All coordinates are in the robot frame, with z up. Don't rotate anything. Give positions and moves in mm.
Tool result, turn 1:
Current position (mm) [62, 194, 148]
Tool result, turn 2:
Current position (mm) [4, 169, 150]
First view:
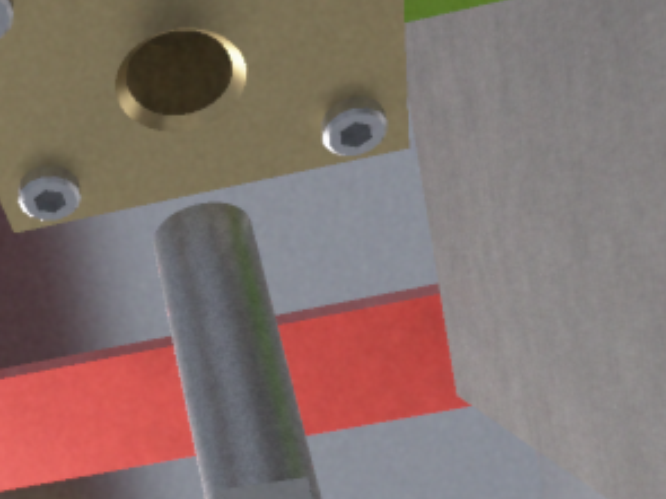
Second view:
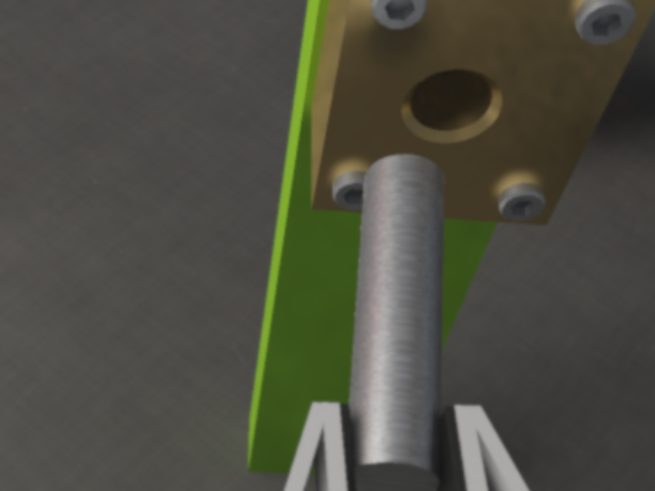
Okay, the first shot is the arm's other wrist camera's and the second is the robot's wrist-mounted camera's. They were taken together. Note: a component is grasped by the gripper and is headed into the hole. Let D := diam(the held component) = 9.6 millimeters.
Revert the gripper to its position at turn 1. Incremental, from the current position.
[58, 25, -2]
